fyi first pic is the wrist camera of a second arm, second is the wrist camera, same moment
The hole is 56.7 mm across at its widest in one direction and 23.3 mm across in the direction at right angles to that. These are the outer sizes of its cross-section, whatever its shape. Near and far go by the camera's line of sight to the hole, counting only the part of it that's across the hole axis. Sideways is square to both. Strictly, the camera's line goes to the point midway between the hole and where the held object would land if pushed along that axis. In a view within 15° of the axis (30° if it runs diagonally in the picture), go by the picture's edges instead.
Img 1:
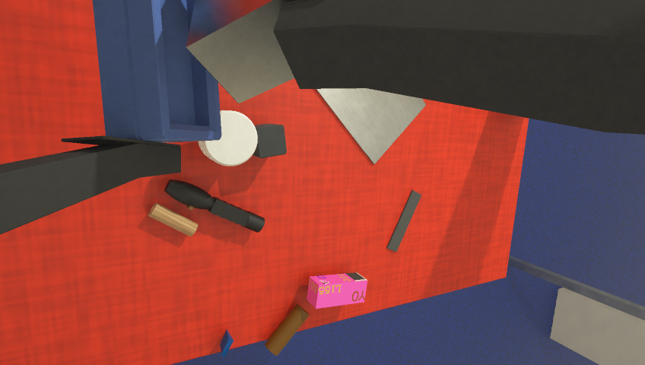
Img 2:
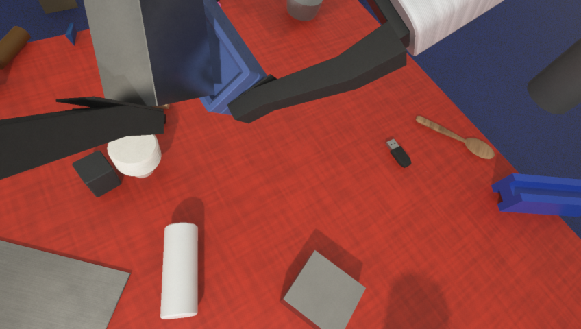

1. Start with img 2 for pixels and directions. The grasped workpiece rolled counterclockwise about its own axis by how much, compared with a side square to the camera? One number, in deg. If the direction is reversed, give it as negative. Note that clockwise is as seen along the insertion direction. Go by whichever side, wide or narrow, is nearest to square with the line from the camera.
11
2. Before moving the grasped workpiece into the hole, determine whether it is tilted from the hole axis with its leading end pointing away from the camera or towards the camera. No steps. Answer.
away
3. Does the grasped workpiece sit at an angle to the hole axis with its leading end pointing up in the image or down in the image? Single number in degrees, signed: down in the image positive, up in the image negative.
-8
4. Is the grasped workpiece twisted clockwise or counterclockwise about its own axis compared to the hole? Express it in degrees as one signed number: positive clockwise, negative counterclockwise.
37
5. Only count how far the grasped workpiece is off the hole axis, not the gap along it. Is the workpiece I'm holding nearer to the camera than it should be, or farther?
It's nearer than it should be.
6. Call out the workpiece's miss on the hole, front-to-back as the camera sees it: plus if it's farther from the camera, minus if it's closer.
-5.0 mm
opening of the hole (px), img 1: (189, 41)
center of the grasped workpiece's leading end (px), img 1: (220, 21)
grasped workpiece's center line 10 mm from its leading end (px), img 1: (246, 7)
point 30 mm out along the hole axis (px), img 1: (269, 30)
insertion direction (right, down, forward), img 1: [-0.96, 0.01, 0.28]
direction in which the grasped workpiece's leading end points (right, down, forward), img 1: [-0.90, 0.31, 0.31]
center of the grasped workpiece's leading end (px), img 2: (187, 39)
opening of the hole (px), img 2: (198, 46)
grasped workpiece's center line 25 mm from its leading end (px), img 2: (159, 35)
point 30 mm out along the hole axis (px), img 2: (156, 28)
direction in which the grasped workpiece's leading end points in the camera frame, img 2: [0.21, -0.29, 0.94]
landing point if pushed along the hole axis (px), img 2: (205, 47)
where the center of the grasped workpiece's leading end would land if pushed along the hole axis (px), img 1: (182, 27)
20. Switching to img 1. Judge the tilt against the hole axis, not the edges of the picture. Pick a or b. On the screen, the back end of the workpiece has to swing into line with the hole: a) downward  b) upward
a
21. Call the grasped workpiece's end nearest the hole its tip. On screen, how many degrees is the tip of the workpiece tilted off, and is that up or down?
17°, down
